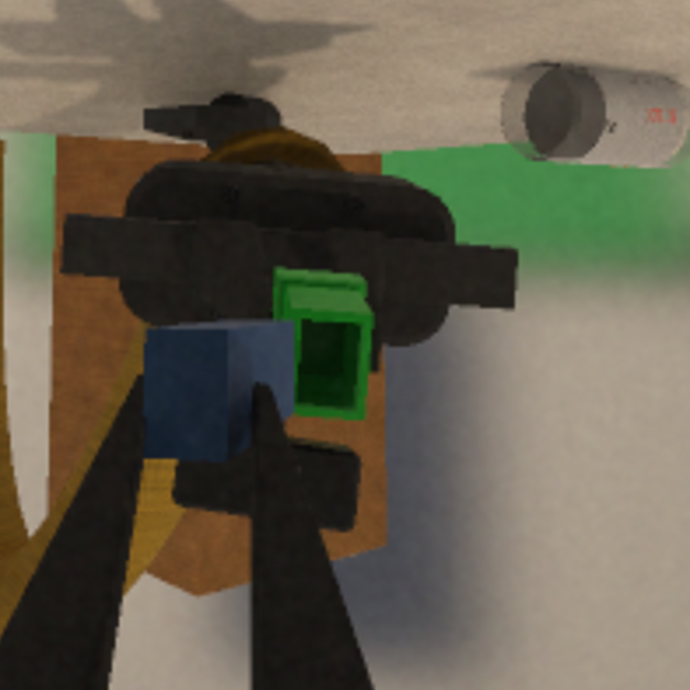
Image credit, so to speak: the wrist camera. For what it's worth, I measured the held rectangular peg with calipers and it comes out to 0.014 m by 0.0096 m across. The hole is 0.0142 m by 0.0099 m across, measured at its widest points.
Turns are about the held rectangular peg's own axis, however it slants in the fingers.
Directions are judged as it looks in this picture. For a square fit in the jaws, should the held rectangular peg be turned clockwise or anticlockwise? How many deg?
4° clockwise

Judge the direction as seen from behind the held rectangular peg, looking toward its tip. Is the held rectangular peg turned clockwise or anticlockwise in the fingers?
anticlockwise
